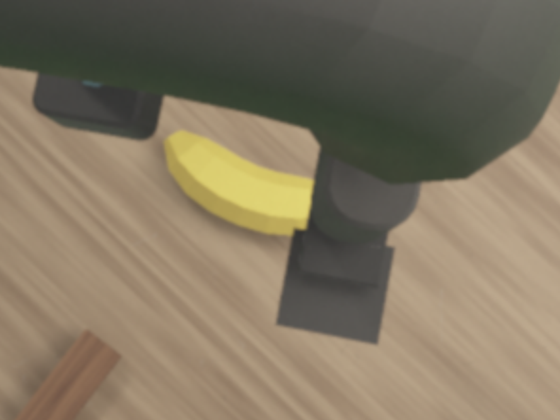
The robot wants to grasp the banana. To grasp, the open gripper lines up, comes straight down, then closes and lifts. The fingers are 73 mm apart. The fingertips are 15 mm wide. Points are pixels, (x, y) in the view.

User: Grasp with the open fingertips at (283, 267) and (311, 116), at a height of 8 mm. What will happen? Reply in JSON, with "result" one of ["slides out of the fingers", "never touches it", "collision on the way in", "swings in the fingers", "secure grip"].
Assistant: {"result": "secure grip"}
